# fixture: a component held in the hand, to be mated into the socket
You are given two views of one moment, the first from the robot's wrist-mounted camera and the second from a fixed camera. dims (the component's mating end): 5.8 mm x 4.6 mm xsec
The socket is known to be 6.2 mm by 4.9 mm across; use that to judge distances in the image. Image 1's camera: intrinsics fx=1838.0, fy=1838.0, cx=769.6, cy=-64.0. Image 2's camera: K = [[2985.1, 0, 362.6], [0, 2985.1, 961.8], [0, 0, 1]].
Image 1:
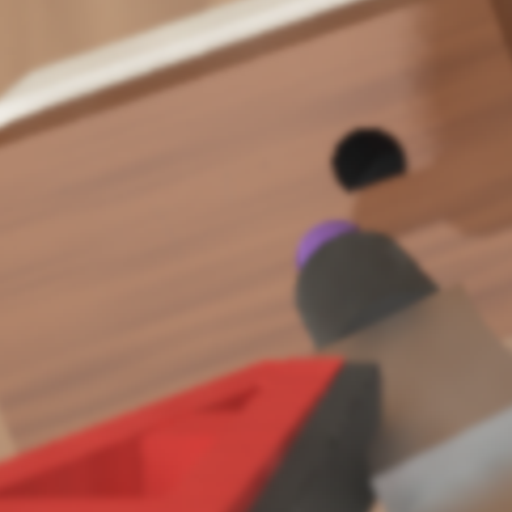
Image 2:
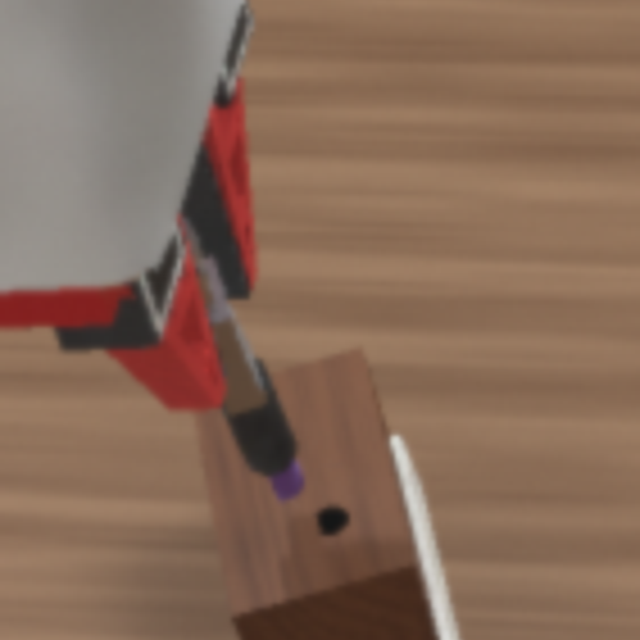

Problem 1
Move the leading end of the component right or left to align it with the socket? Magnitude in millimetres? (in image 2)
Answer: Right, 4.5 mm
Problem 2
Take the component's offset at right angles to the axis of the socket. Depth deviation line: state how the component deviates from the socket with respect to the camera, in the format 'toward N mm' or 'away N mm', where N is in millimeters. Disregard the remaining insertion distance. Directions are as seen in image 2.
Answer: away 3.5 mm
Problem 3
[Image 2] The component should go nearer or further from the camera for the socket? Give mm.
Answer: Nearer, 3.5 mm.
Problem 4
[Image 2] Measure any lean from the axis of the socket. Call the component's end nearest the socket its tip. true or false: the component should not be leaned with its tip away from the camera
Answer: true
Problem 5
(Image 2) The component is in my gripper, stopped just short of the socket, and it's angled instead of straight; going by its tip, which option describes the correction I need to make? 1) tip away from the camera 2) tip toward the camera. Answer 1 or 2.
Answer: 2
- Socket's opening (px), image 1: (369, 163)
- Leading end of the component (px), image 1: (334, 256)
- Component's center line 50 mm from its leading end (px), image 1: (454, 431)
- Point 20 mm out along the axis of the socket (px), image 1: (308, 238)
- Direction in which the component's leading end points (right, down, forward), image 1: [-0.35, -0.02, 0.94]
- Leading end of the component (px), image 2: (285, 483)
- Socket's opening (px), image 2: (329, 521)
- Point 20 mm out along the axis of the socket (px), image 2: (297, 425)
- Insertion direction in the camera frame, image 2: [0.23, 0.58, 0.78]
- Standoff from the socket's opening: 7.0 mm
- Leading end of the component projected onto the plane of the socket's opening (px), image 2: (296, 516)
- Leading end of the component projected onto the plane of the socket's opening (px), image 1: (354, 230)
